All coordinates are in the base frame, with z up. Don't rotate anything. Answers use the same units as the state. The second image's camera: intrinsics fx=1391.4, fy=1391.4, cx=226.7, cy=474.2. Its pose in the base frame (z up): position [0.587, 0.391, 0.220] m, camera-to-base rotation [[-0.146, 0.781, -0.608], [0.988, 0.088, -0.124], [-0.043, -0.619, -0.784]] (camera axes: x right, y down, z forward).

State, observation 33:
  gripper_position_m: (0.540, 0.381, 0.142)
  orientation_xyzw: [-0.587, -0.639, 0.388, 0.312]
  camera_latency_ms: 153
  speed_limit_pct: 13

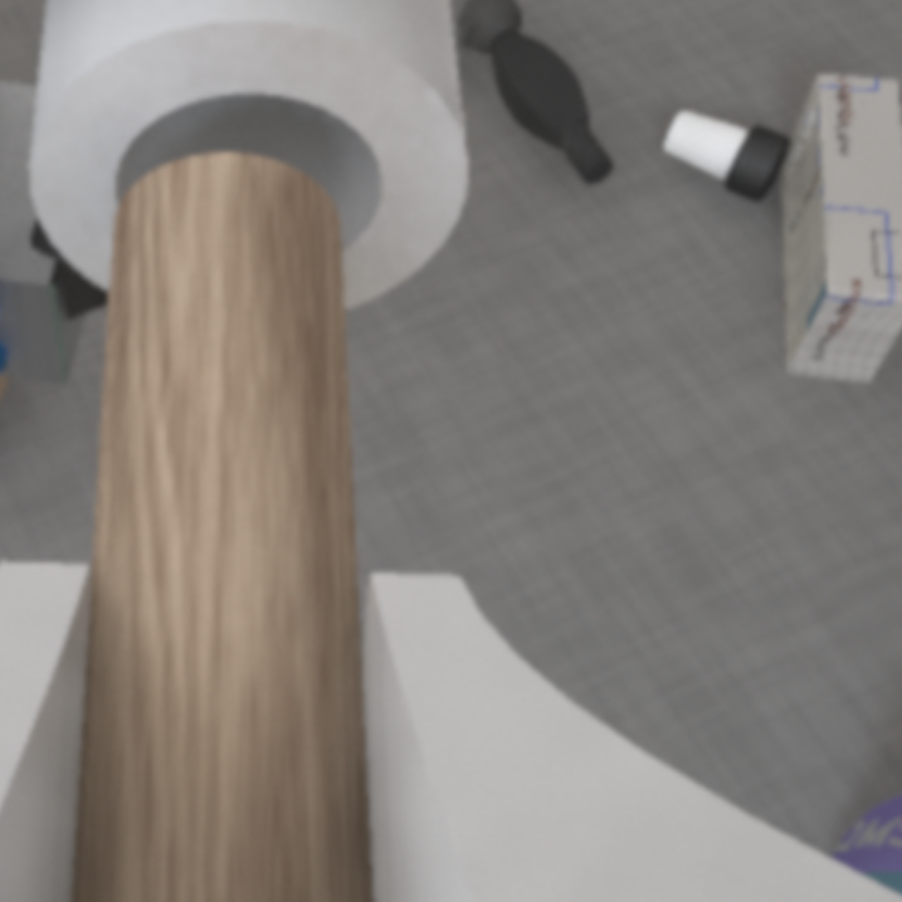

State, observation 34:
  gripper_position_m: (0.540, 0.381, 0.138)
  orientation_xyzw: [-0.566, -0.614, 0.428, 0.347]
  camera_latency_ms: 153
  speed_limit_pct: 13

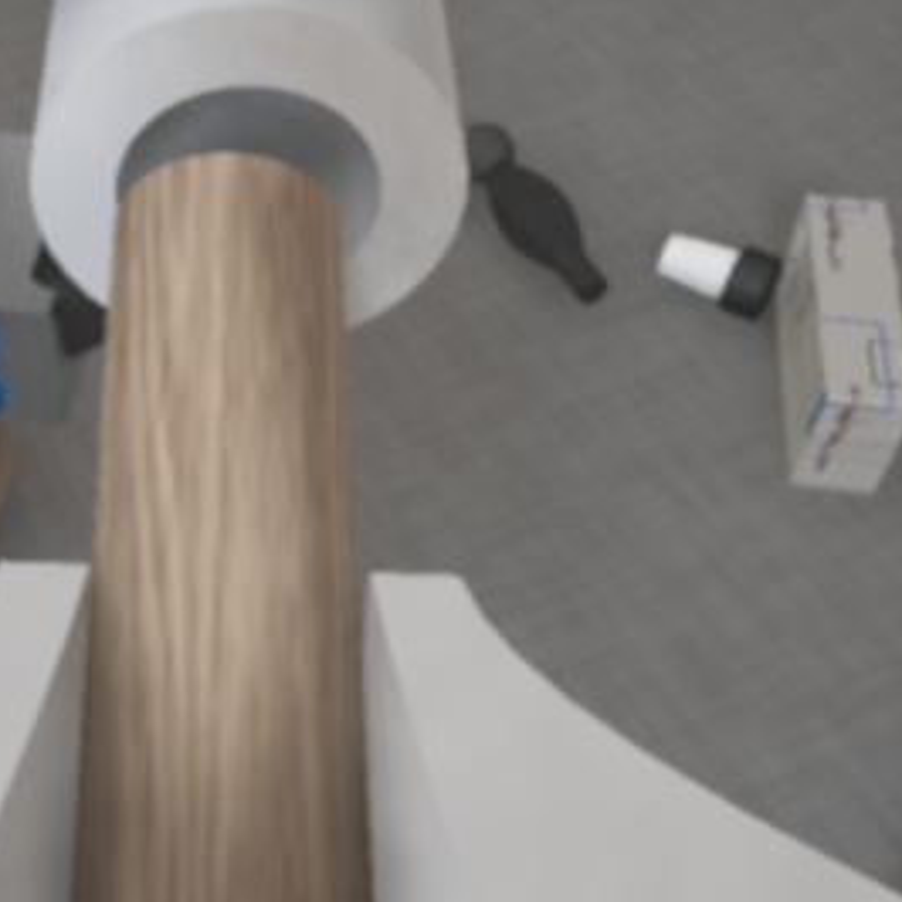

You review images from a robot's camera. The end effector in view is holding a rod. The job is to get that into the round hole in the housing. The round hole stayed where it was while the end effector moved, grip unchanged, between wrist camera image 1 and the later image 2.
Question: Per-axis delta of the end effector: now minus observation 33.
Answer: (0.000, 0.000, -0.004)
